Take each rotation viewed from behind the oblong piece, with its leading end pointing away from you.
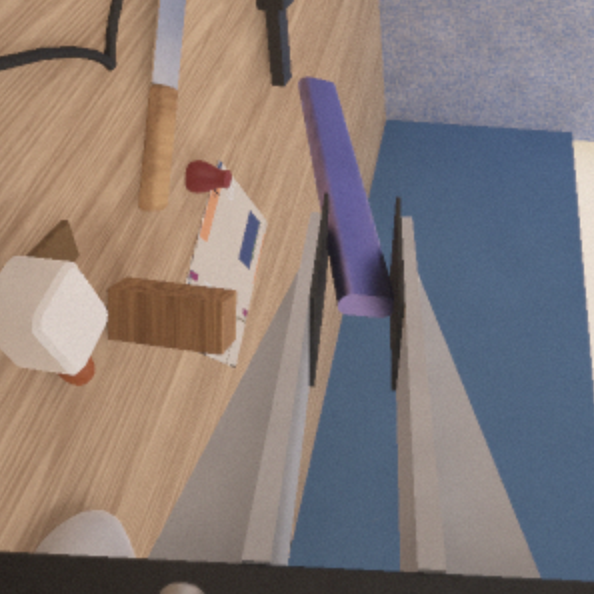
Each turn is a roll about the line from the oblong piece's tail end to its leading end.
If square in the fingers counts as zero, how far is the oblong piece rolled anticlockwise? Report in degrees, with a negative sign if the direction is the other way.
-16
